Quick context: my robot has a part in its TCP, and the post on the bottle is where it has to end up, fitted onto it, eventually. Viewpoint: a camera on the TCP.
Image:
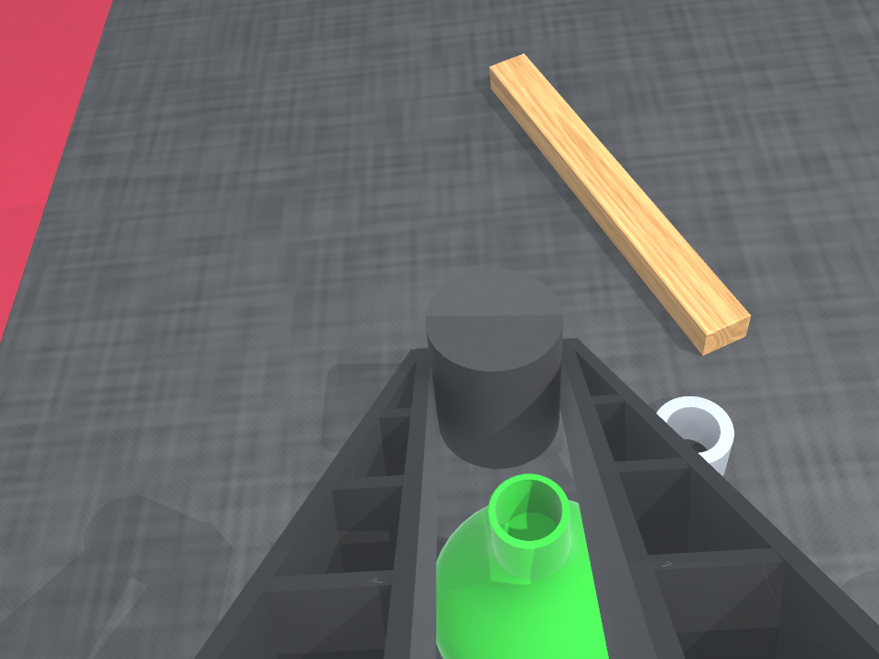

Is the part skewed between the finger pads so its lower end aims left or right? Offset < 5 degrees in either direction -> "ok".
ok
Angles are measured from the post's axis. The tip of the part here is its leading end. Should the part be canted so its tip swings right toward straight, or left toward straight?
Right
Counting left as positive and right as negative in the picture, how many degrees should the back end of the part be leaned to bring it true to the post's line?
3°
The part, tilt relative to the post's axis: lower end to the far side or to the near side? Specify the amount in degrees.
near side, 4 degrees
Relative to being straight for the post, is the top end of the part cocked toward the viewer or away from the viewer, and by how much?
Away from the viewer, 4°
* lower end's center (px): (498, 418)
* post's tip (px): (528, 509)
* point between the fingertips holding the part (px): (495, 373)
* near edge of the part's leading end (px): (503, 469)
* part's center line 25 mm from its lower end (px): (493, 319)
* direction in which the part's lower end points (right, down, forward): [0.08, 0.66, 0.75]
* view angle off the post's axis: 26 degrees
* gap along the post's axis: 35 mm
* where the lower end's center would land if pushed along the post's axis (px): (510, 510)
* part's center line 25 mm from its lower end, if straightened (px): (487, 329)
